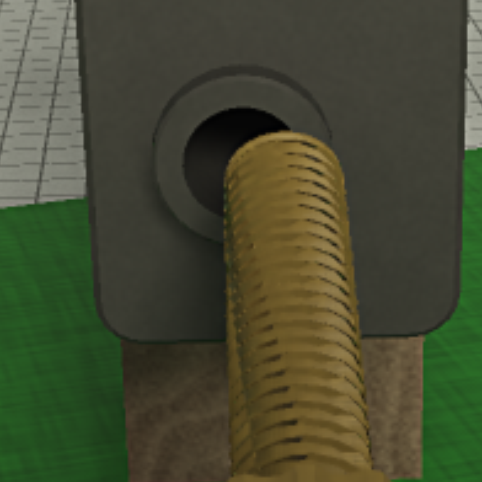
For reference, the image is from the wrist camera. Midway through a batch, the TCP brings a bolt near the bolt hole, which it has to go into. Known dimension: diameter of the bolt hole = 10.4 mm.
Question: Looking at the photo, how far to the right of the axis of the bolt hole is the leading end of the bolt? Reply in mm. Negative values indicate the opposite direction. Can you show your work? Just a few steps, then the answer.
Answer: Tip at (283, 176), bolt hole at (242, 164)
Gap along the axis ≈ 7.7 mm
Pushed straight in, it lands at (280, 145)
Its miss has a component of 39.1 px to the right
Scale that way ≈ 11.58 px/mm
Offset = 39.1 / 11.58 = 3.4 mm
Answer: 3.4
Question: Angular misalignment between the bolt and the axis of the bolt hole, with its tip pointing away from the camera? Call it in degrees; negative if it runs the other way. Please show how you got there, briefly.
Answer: Tip at (283, 176)
30 mm back along its center line: (300, 447)
If it were straight, that would be at (297, 333)
The difference has a component of 124.2 px further from the camera
At about 13.12 px/mm, that's 124.2 / 13.12 = 9.5 mm
Its back end leans asin(9.5 / 30) = 18° that way, so its tip points nearer to the camera
Answer: -18
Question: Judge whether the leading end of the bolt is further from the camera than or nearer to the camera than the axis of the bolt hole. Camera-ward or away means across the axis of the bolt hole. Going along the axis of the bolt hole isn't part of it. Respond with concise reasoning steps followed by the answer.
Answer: Tip at (283, 176), bolt hole at (242, 164)
Gap along the axis ≈ 7.7 mm
Pushed straight in, it lands at (280, 145)
Its miss has a component of 16.8 px nearer to the camera
Scale that way ≈ 10.93 px/mm
Offset = 16.8 / 10.93 = 1.5 mm
Answer: nearer
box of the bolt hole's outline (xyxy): [182, 107, 302, 219]
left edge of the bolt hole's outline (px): (182, 168)
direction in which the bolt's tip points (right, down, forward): [0.00, -0.67, 0.74]
